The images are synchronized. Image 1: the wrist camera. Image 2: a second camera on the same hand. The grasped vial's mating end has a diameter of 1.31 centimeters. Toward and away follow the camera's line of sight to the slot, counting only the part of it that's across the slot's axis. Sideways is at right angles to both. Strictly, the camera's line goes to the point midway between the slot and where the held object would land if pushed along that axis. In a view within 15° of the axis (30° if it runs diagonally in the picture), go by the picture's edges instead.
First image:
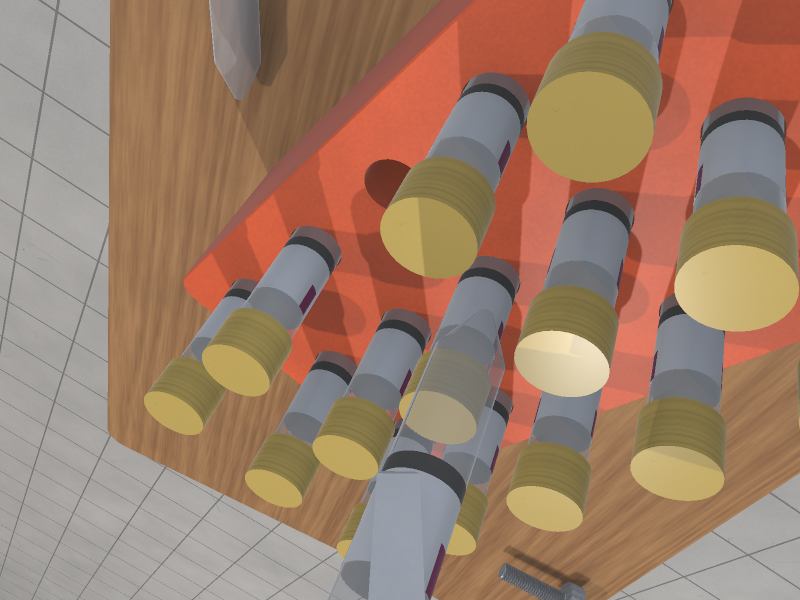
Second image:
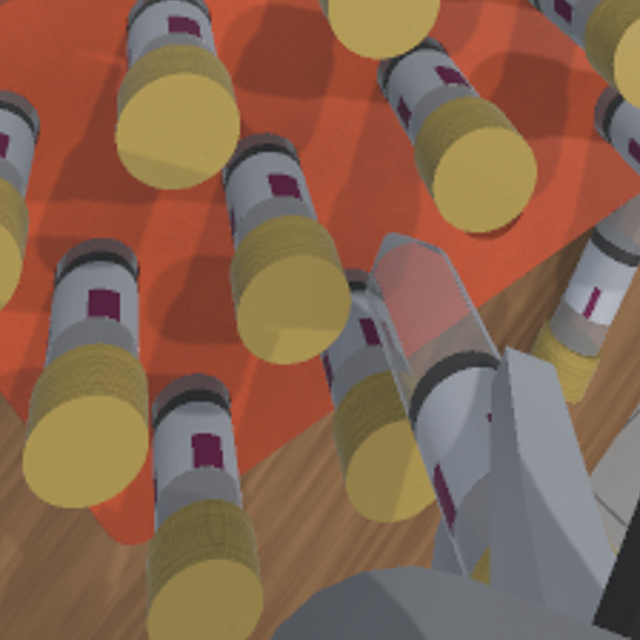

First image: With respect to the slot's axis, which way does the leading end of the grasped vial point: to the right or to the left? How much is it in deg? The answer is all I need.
0°
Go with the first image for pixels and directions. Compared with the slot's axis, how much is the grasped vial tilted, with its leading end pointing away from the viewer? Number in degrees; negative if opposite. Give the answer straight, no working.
0
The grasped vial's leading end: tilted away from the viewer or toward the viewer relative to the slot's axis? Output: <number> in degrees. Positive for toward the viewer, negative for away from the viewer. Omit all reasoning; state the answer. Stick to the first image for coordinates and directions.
0
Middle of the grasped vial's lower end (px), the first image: [485, 315]
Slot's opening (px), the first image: [393, 186]
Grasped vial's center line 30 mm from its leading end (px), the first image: [438, 441]
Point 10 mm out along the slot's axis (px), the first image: [377, 213]
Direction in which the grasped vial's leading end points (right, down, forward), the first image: [0.33, -0.66, 0.67]
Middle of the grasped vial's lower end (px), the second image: [392, 242]
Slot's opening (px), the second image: [490, 205]
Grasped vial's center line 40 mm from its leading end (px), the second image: [469, 419]
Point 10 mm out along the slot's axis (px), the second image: [508, 232]
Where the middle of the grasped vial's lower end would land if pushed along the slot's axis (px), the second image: [355, 158]
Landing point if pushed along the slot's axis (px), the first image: [519, 223]
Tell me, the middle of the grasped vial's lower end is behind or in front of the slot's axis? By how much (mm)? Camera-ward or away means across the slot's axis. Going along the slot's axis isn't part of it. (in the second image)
In front, 22.8 mm
